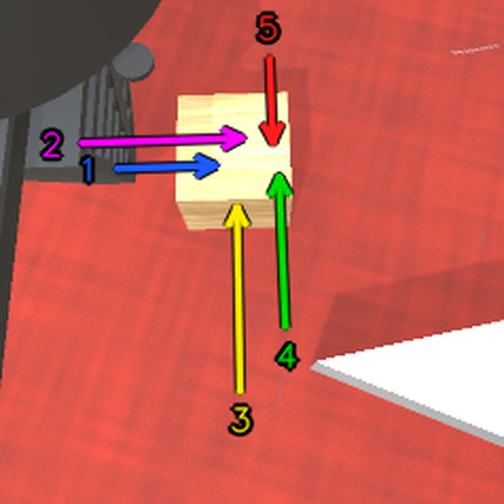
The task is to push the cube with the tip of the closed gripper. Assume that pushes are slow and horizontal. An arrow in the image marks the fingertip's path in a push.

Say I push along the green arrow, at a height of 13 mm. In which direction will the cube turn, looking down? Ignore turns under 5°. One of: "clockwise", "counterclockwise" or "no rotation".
counterclockwise
